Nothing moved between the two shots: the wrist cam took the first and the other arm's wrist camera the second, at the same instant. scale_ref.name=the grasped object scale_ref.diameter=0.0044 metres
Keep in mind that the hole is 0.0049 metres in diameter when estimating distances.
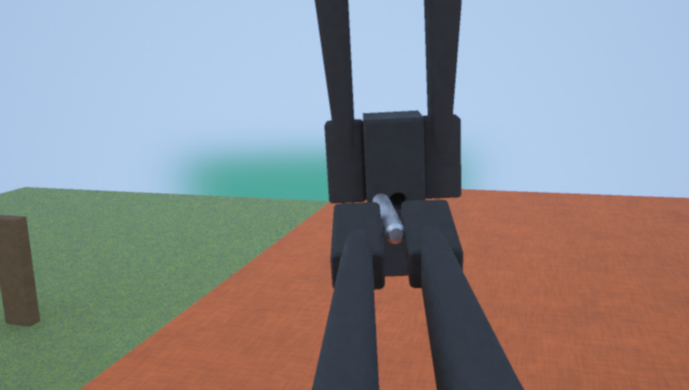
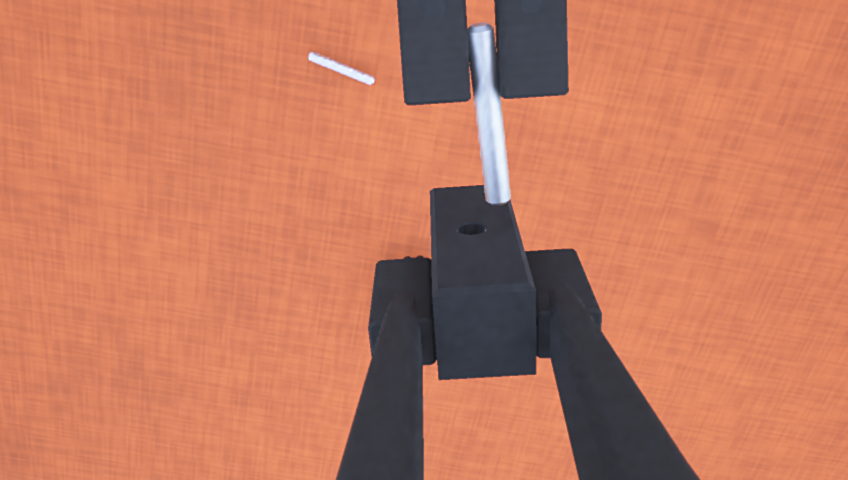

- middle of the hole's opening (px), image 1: (398, 201)
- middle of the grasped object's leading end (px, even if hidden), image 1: (380, 201)
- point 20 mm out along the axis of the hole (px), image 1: (403, 223)
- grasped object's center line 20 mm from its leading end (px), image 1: (390, 221)
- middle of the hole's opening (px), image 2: (471, 228)
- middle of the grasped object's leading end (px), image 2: (498, 202)
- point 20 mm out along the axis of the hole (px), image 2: (466, 118)
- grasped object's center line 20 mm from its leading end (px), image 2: (486, 89)
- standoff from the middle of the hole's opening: 5.4 mm
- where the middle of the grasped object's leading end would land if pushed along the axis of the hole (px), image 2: (499, 230)
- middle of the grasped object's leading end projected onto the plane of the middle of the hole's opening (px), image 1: (379, 196)
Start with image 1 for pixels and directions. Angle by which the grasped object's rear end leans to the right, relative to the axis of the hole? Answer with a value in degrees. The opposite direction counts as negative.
4
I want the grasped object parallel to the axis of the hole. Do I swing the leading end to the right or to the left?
right
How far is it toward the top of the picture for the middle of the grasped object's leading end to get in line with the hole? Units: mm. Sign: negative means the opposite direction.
-1.5
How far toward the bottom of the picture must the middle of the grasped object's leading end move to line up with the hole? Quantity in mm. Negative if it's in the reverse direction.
1.5
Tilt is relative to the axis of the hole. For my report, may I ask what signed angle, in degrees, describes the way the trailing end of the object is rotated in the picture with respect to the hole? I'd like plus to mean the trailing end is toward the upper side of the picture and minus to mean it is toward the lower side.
+2°
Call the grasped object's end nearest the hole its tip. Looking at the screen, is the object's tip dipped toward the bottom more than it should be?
Yes
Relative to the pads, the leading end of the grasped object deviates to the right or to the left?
left
